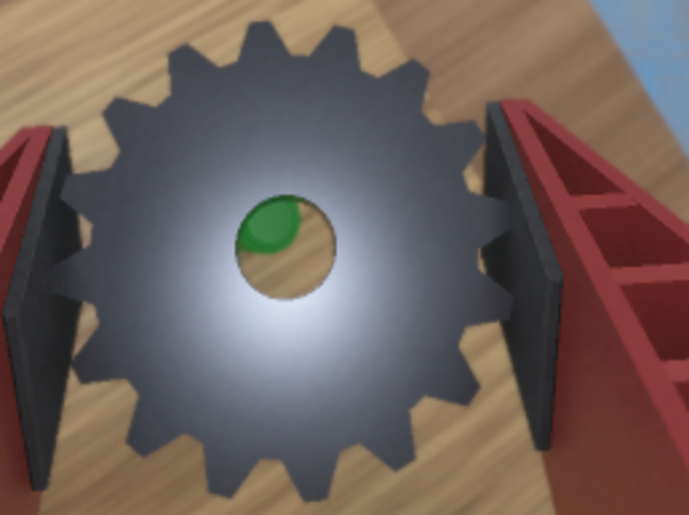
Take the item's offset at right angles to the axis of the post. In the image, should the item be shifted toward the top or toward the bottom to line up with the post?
Toward the top
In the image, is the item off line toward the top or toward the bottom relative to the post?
Toward the bottom
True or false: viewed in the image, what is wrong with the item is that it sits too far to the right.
True
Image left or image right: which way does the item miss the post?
Image right
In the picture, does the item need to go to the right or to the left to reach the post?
It needs to go to the left.
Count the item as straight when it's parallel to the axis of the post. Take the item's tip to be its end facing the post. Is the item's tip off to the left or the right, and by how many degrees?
The right, 9°
